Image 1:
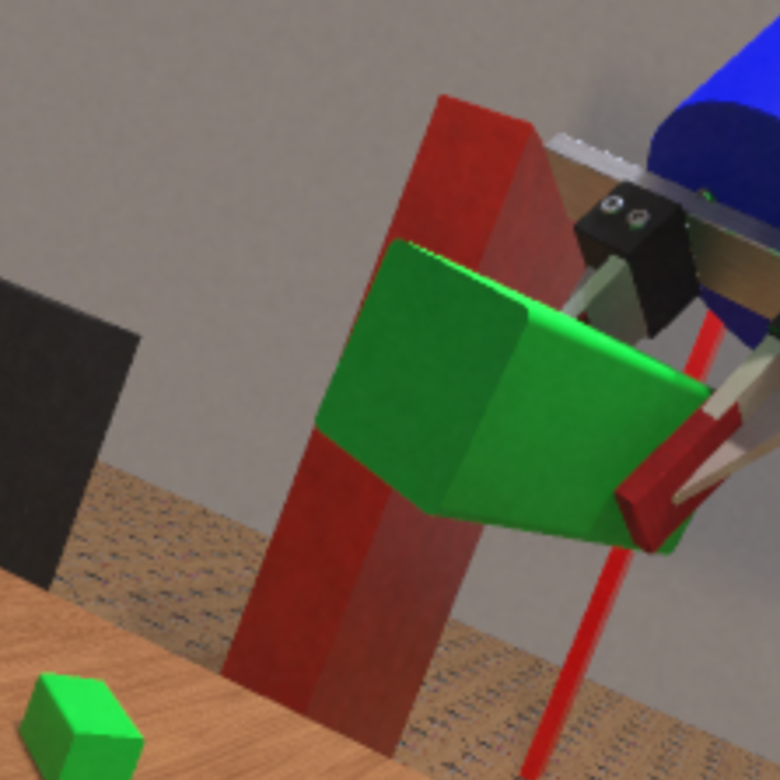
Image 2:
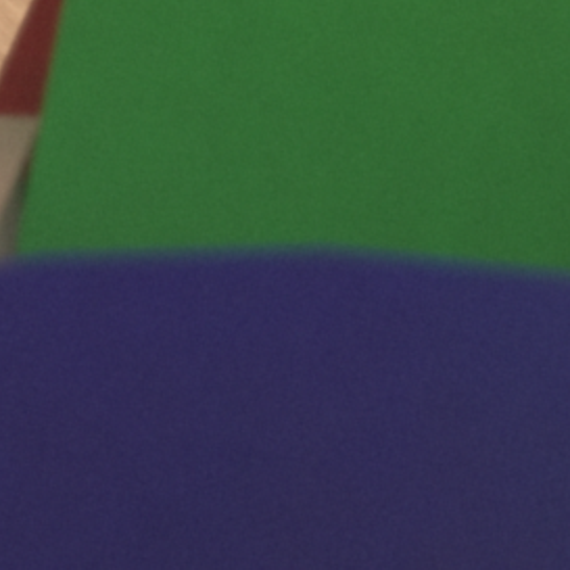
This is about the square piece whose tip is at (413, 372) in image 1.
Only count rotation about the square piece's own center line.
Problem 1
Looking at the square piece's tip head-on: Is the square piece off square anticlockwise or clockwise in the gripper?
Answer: Anticlockwise
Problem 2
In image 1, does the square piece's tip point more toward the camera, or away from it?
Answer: Toward
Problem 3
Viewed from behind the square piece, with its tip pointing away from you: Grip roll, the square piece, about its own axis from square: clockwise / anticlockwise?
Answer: Clockwise
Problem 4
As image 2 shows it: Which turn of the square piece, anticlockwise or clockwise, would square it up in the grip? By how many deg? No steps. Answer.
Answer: Anticlockwise, 2°
